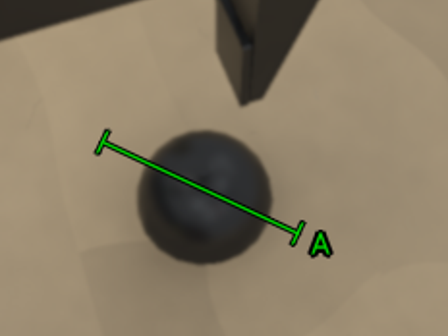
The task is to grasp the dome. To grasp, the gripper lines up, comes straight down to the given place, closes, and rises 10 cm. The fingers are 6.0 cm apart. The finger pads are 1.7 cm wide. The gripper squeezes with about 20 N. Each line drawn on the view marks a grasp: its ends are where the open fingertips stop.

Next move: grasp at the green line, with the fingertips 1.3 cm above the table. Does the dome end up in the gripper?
No
